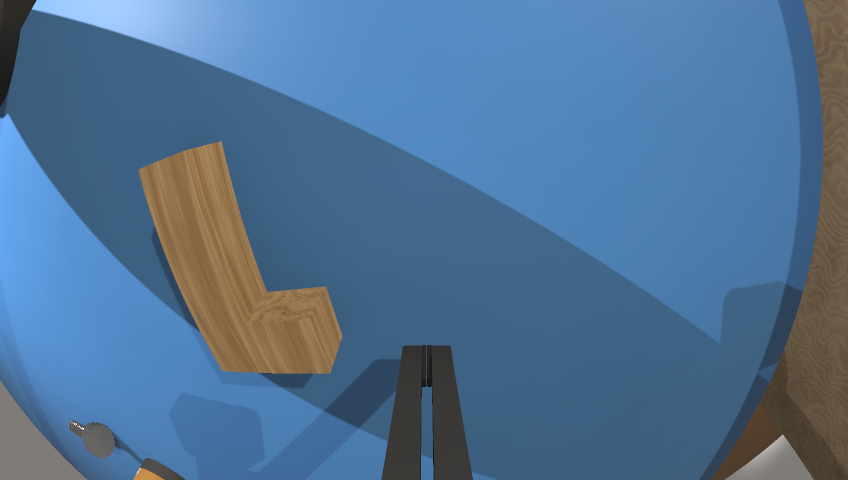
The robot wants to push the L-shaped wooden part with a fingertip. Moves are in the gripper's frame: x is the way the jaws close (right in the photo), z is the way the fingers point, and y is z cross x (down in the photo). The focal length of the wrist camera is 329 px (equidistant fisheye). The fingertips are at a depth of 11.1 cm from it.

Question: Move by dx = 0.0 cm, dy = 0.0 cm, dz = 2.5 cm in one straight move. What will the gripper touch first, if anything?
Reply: The table

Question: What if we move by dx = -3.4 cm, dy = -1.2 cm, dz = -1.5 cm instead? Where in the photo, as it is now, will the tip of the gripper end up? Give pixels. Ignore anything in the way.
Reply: (315, 349)

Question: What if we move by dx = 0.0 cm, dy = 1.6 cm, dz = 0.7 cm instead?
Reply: (426, 368)
